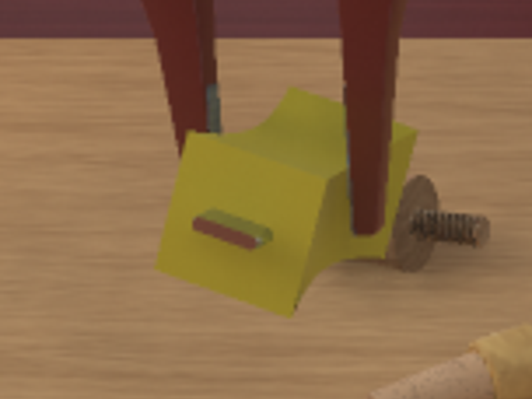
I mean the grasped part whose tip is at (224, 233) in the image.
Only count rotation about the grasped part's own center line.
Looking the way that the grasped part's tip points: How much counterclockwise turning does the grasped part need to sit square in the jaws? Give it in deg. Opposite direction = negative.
-18
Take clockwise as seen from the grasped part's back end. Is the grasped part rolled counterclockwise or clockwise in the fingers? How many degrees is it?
18° counterclockwise
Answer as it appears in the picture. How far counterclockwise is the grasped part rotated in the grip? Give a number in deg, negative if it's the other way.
-18
